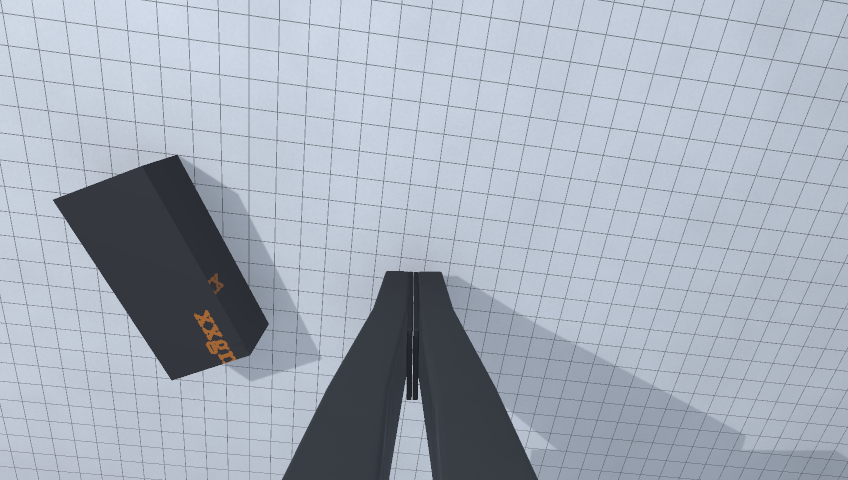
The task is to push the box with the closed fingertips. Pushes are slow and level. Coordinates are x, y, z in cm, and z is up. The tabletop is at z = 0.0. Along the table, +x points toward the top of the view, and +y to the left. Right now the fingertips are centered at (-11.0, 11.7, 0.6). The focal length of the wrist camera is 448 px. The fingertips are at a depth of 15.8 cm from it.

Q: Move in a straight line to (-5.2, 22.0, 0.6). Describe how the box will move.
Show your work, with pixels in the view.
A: The push goes from (413, 301) to (73, 132).
In the view, it goes mostly left.
The center of mass is at (174, 269). Projected to the push's height, it's at (180, 265).
The push's line passes above the center of mass.
Pushing left, above the center of mass, turns it counterclockwise.
Answer: It slides, and turns counterclockwise by about 30° (seen from above).
